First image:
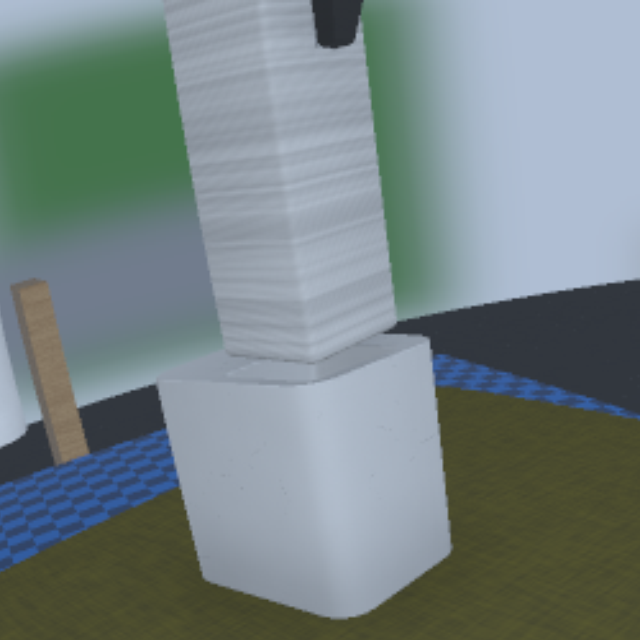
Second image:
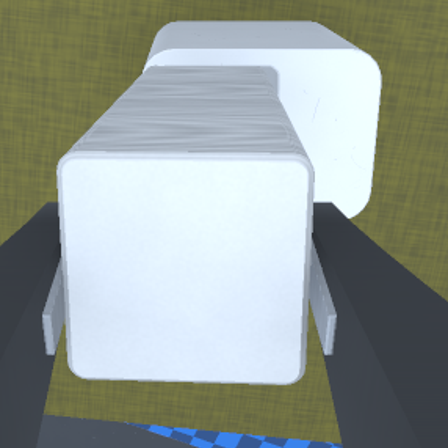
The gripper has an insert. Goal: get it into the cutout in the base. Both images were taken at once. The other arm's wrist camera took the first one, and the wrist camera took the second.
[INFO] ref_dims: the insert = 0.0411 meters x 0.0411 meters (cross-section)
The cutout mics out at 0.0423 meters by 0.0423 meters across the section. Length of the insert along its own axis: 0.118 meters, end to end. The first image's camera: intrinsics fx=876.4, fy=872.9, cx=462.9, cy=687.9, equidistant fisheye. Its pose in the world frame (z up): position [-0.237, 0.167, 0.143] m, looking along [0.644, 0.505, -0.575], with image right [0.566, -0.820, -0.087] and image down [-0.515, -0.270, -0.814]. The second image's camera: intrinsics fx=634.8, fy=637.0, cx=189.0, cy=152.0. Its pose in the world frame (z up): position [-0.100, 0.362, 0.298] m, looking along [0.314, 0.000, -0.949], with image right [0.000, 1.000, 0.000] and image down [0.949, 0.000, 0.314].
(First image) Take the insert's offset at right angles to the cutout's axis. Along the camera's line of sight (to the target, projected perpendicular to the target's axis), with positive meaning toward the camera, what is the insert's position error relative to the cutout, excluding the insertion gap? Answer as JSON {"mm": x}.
{"mm": 4.9}

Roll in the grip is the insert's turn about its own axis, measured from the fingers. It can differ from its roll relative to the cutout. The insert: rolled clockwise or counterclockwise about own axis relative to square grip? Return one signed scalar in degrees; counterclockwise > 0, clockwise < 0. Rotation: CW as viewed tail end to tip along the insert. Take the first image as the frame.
0

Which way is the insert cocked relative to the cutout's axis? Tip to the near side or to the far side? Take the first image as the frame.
far side

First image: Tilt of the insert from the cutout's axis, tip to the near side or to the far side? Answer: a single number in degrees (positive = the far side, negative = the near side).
5

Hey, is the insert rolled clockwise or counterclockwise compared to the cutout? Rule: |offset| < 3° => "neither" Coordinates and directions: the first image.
neither

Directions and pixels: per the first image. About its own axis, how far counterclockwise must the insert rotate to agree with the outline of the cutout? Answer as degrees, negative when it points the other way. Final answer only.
0
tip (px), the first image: x=311, y=339
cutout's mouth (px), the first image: x=310, y=360
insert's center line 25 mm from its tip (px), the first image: x=299, y=265
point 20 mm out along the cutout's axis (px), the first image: x=301, y=301
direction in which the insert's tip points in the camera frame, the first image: [0.08, 0.76, 0.64]
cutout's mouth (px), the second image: x=217, y=125
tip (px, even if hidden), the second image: x=205, y=125
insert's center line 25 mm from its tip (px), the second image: x=202, y=142
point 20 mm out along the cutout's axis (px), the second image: x=219, y=142
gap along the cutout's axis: 7.7 mm
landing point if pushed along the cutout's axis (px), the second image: x=204, y=119
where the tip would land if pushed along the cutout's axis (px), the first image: x=315, y=362
